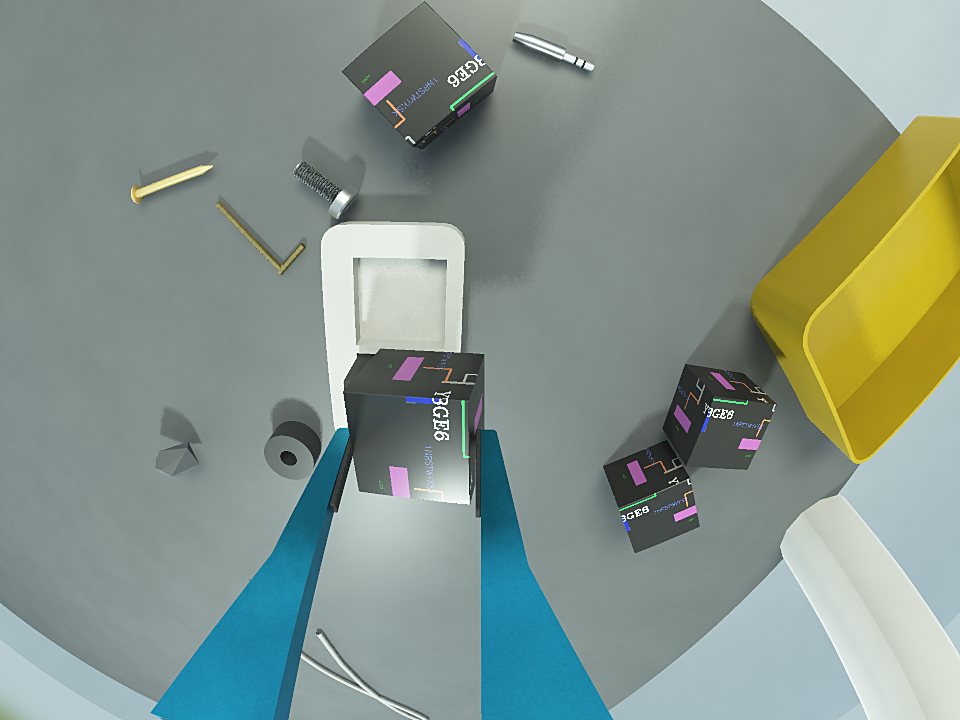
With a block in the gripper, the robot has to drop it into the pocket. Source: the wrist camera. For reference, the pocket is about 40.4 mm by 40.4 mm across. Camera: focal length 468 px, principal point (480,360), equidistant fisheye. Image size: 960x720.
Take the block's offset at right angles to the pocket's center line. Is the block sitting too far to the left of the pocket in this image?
No
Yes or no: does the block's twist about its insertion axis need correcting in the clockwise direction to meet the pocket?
Yes
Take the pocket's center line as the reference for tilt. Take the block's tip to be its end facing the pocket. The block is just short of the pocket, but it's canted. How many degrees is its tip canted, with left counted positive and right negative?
-8°
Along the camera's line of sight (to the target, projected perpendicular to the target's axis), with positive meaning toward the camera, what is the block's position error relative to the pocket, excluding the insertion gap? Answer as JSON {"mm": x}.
{"mm": -18.9}
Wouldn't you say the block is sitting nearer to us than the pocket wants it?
No
